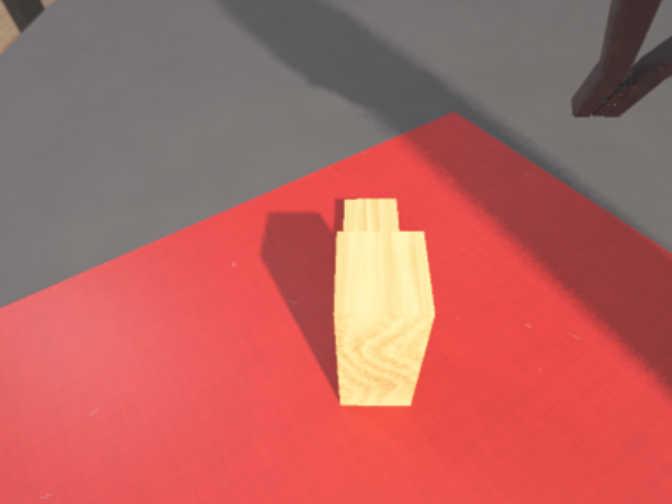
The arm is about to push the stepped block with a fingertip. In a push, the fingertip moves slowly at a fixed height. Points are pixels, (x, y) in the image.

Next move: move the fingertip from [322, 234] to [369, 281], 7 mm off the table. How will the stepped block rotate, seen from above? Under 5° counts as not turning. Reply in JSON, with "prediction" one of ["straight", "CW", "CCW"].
{"prediction": "CW"}
